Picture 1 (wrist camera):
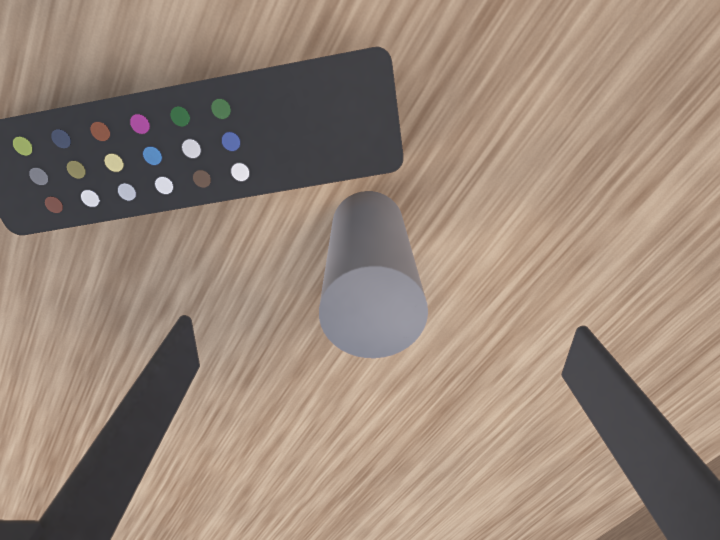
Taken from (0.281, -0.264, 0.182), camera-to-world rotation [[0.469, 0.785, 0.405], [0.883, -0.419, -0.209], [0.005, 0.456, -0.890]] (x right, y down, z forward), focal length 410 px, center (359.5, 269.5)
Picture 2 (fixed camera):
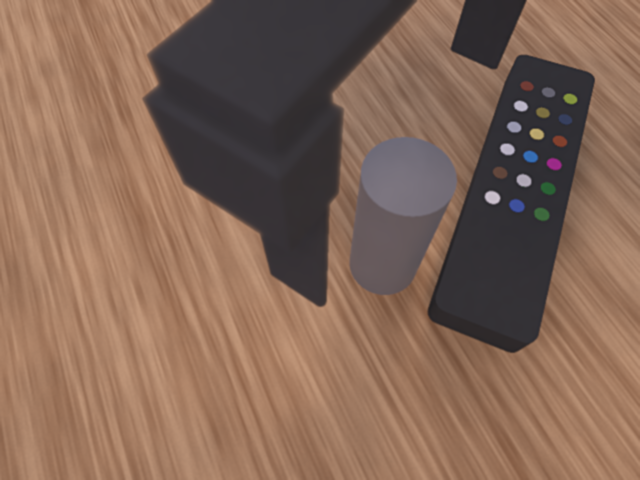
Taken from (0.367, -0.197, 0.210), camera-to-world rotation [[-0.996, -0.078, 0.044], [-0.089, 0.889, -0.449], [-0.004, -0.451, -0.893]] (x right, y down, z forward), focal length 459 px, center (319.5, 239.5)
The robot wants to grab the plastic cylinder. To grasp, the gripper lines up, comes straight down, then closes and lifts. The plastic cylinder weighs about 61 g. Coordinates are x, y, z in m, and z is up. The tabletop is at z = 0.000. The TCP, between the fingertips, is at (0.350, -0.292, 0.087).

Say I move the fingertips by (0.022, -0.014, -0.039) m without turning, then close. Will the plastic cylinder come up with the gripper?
No.

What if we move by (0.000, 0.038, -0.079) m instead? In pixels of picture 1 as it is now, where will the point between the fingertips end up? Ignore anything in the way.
(449, 203)

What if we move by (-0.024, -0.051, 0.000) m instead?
(192, 356)

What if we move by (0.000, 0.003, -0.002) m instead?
(392, 339)

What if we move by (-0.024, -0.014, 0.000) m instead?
(300, 304)

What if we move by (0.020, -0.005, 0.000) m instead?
(397, 399)

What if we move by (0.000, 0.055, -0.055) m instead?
(504, 202)
